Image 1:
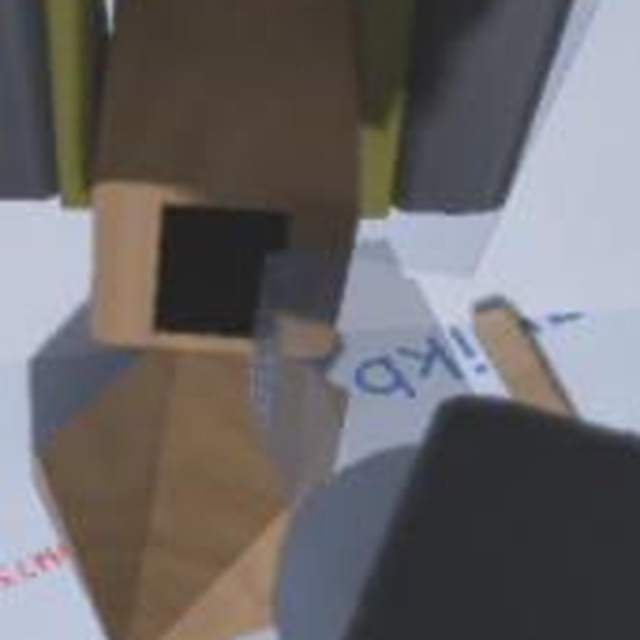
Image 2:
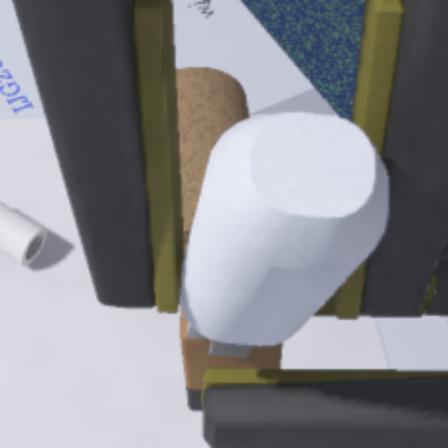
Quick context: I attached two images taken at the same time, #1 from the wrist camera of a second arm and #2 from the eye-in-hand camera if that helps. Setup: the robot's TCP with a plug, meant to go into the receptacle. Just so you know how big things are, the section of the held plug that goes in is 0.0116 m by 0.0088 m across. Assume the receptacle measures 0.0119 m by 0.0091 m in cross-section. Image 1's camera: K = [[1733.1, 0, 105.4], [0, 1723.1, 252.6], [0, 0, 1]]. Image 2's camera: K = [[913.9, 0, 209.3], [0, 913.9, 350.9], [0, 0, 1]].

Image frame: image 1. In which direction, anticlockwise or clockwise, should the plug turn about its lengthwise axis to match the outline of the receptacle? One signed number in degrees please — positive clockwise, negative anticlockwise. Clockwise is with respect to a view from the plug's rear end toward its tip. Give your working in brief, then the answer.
Across its tip, its midline runs from [233, 331] to [387, 308]
Matched to the receptacle, that would run from [233, 333] to [387, 307]
So it's rolled about 2° clockwise
So: -2
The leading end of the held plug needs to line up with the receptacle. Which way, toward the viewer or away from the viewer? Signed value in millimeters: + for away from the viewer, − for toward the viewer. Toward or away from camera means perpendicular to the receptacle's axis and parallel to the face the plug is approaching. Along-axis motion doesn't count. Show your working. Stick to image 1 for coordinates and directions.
Image 1: tip at [311, 320], receptacle at [218, 275]
Image 2: tip at [229, 318], receptacle at [232, 296]
Let g be the gap along the axis, d the offset away from image 1's camera, and s the offset to the right in image 1
s ≈ 5.1 mm
In image 1 it looks 2.2 mm out along the axis: 0.8 g + 0.6 d - 0.02 s = 2.2
In image 2 it looks -0.4 mm across the axis (right is positive): -1.0 d + 0.05 s = -0.4
Solving: g = 2.4 mm, d = 0.7 mm
So: -0.7
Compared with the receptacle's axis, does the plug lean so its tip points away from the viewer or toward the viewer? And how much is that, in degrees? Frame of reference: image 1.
away, 7°
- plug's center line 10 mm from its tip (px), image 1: [373, 460]
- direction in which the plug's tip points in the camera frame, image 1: [-0.23, -0.68, 0.70]
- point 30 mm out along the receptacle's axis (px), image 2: [230, 156]
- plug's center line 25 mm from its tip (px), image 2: [257, 267]
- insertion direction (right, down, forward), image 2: [0.03, 0.48, 0.87]
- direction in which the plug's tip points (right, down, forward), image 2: [-0.10, 0.19, 0.98]
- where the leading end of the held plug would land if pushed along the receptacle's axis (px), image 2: [230, 327]
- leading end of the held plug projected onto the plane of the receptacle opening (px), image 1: [311, 284]
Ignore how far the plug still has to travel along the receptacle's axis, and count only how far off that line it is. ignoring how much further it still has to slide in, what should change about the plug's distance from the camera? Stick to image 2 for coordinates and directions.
make it farther
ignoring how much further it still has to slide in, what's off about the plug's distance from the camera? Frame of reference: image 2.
it's too close
